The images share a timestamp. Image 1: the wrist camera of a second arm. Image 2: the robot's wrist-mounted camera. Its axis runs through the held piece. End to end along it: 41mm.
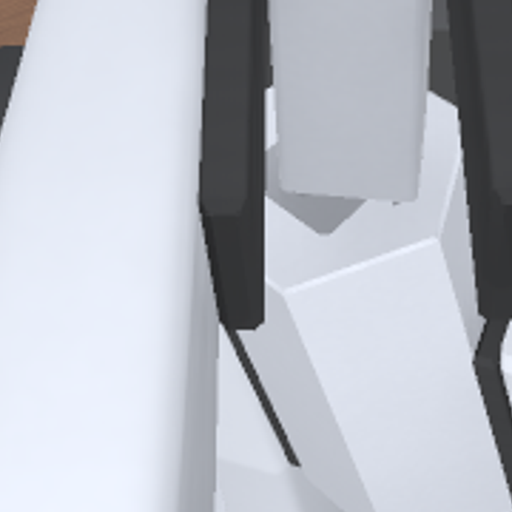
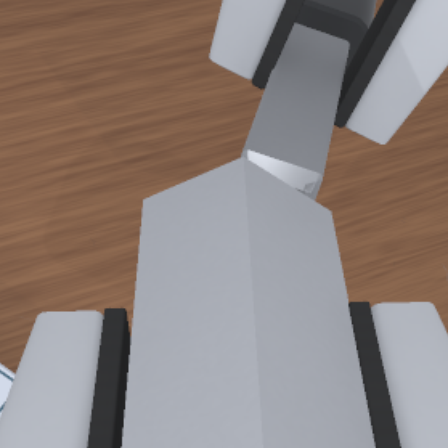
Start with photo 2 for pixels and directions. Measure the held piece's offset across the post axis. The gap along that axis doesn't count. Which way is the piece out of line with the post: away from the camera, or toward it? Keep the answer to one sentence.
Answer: It is out of line away from the camera.
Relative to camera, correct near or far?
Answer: Near
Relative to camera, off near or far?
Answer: Far
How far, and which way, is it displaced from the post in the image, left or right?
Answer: 2.5 mm left
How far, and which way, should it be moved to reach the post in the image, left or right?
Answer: 2.5 mm right
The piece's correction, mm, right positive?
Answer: 2.5 mm
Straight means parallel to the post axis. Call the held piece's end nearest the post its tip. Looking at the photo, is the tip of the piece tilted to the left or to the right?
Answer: To the left.
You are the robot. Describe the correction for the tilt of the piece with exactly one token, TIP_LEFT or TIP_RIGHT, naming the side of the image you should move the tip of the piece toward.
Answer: TIP_RIGHT
